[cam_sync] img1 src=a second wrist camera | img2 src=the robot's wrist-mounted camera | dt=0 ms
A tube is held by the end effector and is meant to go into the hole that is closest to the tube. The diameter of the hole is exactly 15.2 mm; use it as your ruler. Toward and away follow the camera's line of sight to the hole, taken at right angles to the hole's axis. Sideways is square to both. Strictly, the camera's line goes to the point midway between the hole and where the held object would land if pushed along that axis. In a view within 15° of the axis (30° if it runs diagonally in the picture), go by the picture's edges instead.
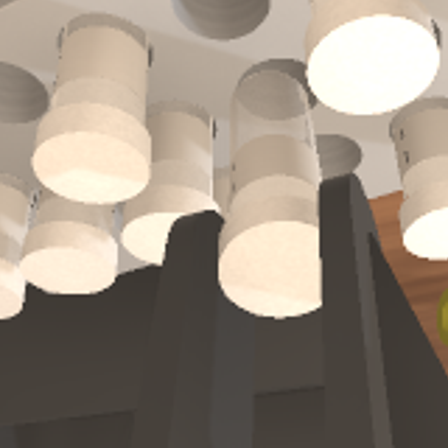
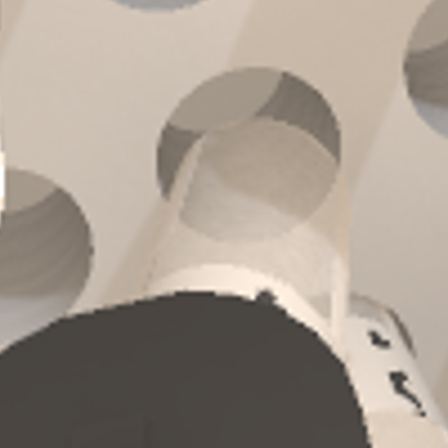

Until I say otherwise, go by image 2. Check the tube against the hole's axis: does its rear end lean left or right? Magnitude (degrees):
16° left

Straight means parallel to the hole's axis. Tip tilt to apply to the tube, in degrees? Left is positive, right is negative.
+16°

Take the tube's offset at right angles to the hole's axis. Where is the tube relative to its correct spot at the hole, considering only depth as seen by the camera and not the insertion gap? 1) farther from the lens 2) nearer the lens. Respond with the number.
1

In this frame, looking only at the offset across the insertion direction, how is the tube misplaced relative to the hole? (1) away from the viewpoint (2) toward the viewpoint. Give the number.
1

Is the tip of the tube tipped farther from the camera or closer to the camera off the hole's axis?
Farther

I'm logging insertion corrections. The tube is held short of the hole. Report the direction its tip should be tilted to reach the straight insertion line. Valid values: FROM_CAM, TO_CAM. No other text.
TO_CAM
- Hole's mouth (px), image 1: (279,90)
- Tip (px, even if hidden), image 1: (269,104)
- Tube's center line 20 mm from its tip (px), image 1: (274,167)
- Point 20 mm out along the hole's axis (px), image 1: (285,180)
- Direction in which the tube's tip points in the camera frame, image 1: [-0.05, -0.64, 0.76]
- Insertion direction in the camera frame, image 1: [-0.05, -0.85, 0.53]
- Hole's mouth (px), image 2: (249,156)
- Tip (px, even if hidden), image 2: (262,196)
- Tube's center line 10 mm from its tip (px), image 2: (248,266)
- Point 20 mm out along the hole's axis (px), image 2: (313,311)
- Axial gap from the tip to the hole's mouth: 2.6 mm
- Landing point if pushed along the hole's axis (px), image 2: (256,179)
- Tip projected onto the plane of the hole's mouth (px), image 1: (268,94)

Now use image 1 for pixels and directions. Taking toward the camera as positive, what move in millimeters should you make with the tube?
0.7 mm
